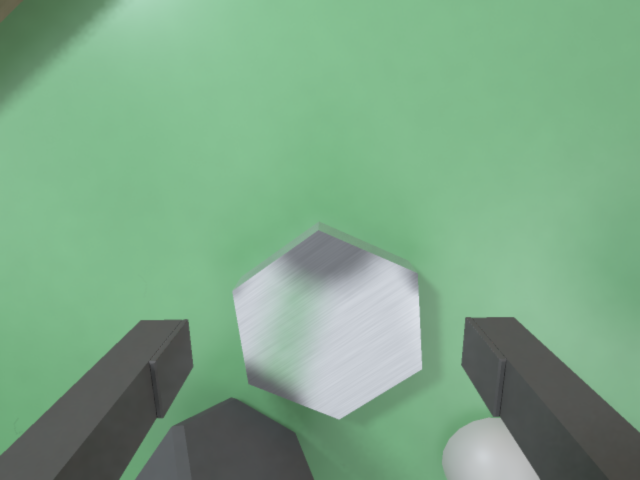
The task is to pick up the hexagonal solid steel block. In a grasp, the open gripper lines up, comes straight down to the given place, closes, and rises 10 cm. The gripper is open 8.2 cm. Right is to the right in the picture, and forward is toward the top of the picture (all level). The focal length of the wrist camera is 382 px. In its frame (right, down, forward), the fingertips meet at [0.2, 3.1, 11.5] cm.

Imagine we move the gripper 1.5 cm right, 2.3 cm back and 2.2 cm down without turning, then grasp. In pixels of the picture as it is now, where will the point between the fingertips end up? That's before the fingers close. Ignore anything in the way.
[365, 369]

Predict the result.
The fingers miss it, and close on air.
